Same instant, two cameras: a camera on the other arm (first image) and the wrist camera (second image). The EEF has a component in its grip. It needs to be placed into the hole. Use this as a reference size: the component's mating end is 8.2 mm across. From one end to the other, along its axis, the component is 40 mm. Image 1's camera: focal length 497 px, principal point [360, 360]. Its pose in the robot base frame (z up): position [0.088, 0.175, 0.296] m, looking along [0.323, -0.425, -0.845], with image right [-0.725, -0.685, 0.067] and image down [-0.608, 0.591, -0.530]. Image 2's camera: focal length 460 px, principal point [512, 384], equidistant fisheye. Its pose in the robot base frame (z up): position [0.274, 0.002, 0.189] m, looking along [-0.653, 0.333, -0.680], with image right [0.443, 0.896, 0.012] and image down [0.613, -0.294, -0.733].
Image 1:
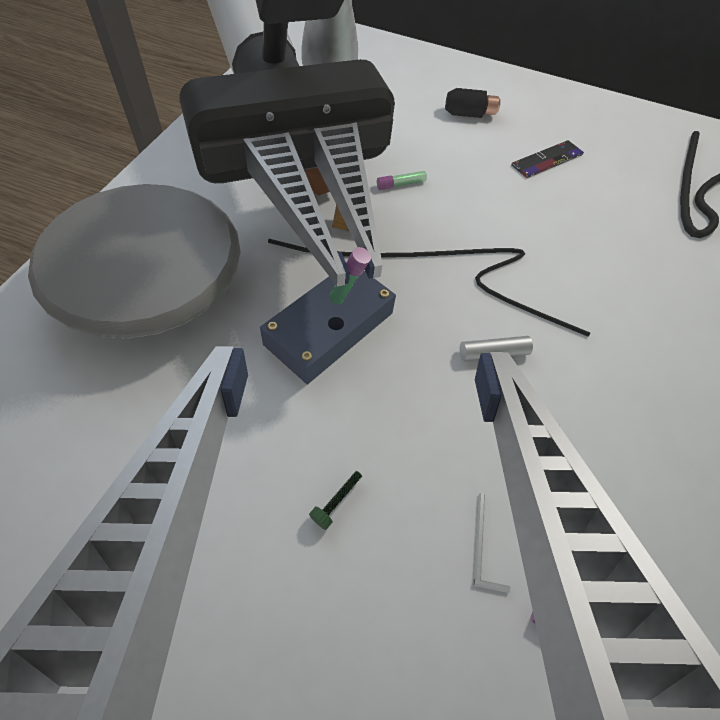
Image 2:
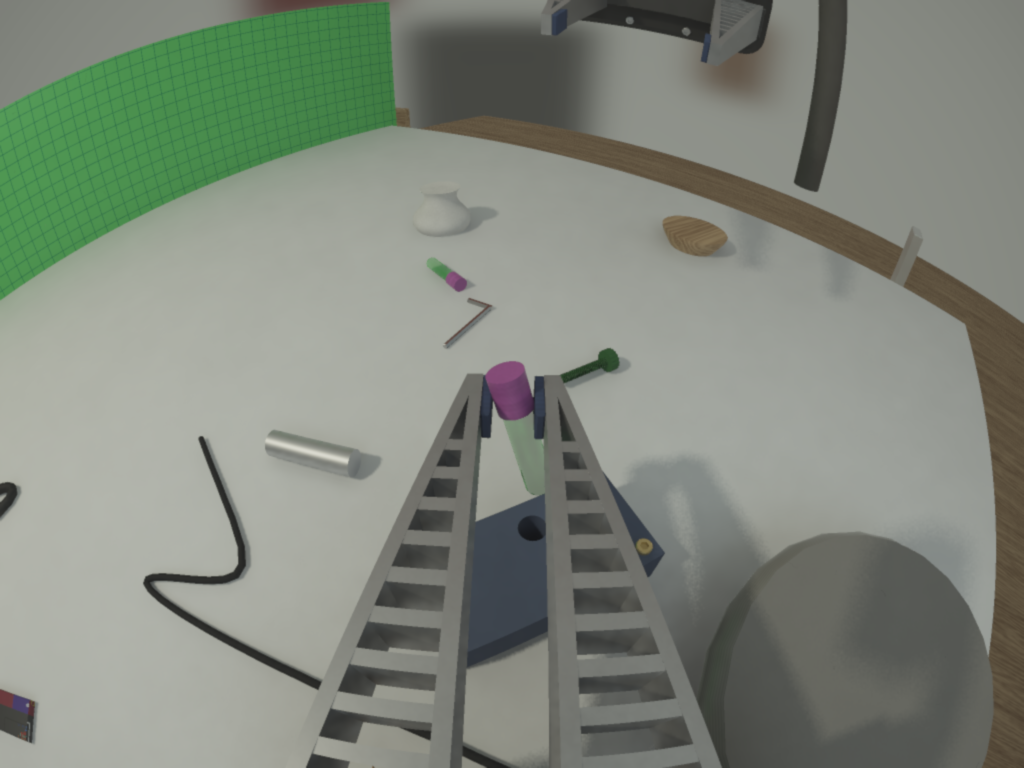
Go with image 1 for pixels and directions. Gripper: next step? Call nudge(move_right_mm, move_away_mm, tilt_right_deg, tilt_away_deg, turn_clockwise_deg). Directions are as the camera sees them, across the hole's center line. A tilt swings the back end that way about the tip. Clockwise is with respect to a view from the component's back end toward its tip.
nudge(0.7, 0.7, -17, 4, 0)

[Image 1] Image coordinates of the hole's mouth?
[335, 323]

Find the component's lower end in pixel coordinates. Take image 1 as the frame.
[335, 298]

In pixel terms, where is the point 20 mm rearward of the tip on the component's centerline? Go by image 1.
[347, 278]

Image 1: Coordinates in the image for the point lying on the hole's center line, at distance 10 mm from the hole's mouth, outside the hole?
[336, 313]

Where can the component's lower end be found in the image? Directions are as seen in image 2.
[539, 486]

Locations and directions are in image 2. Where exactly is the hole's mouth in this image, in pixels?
[532, 528]

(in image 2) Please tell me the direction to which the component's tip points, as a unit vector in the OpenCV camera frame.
[0.24, 0.81, 0.53]

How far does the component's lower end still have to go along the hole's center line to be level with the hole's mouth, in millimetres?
24.6 mm

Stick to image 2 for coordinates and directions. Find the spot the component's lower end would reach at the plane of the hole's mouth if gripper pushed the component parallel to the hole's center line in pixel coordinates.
[535, 527]

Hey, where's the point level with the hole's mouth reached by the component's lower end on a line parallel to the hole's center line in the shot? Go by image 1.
[334, 324]
